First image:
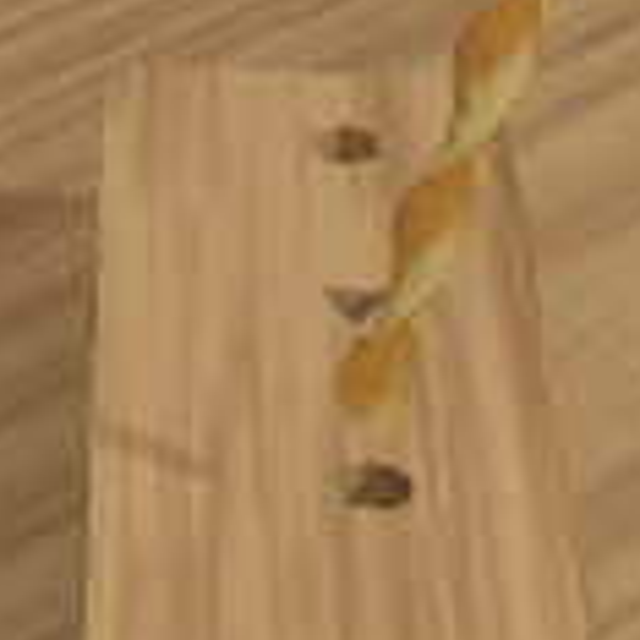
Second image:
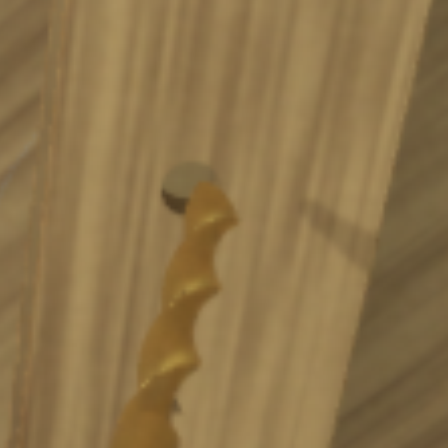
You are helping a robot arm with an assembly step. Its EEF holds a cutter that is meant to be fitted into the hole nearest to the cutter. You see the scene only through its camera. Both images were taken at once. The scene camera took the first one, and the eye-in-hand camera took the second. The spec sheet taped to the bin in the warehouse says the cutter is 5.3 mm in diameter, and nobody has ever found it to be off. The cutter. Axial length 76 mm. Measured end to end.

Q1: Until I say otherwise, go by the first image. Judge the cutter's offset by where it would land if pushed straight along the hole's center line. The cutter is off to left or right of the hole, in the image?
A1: Left
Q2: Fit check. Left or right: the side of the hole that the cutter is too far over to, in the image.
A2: Left
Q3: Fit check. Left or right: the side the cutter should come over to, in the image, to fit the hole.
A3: Right
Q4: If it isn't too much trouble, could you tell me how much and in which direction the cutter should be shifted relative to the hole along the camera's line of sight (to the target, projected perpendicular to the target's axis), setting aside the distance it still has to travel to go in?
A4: 2.8 mm away from the camera
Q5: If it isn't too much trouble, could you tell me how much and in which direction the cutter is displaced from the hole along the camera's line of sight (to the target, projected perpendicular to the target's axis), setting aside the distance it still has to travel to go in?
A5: 2.8 mm toward the camera
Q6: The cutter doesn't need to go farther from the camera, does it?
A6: Yes, it does.
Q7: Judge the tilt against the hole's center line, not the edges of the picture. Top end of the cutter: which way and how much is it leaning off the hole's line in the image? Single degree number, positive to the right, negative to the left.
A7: 12°
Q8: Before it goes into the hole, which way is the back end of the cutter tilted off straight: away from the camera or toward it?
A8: The back end is tilted 3° away from the camera.
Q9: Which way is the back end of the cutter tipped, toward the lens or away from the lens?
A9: Away from the lens
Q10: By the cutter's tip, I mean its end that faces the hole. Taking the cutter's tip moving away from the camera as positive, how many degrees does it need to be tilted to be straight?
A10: 3°
